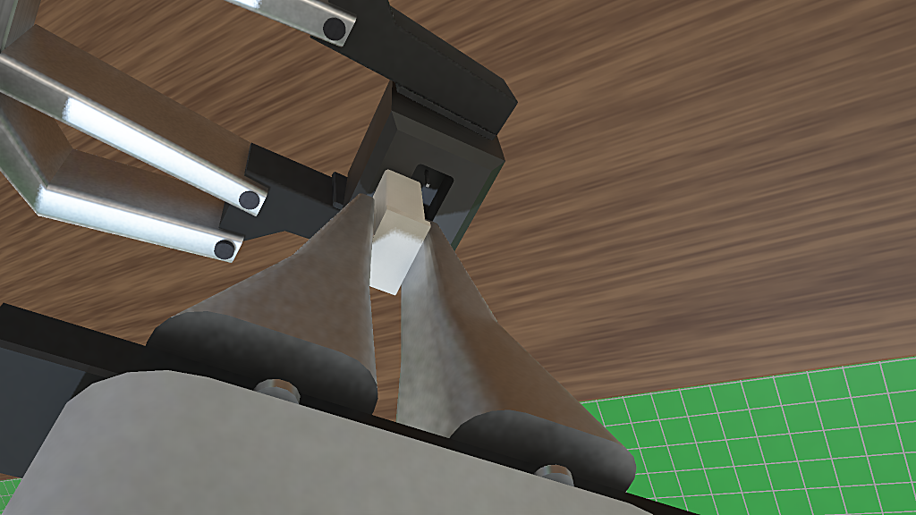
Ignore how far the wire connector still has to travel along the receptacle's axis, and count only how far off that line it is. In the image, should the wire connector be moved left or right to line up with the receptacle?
Right

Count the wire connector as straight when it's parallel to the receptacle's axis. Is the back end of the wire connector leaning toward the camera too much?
Yes

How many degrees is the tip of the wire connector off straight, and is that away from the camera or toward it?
2.9°, away from the camera

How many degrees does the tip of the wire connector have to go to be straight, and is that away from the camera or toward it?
2.9°, toward the camera
